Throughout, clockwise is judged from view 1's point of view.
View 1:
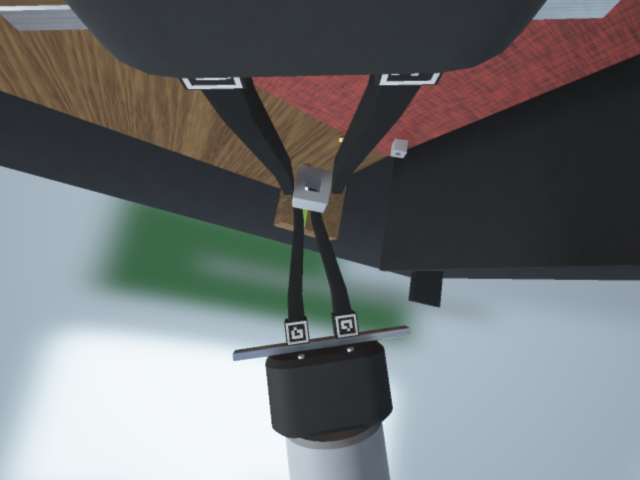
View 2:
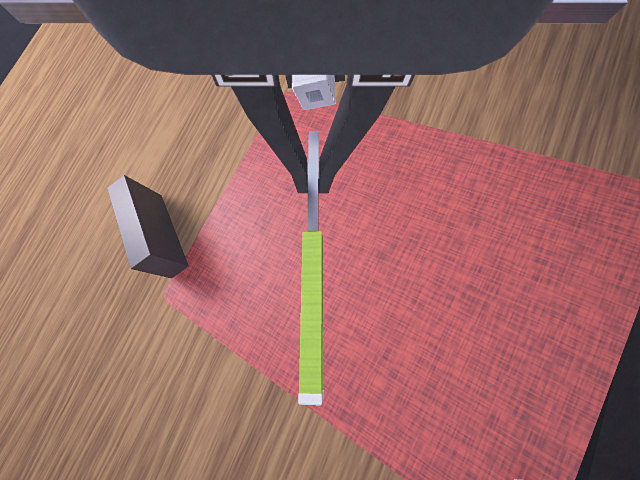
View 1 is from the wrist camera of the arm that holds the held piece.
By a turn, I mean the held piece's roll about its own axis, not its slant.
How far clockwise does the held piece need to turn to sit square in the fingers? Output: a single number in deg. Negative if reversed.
-11

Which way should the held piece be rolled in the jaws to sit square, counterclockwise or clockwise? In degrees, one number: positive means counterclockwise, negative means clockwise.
11
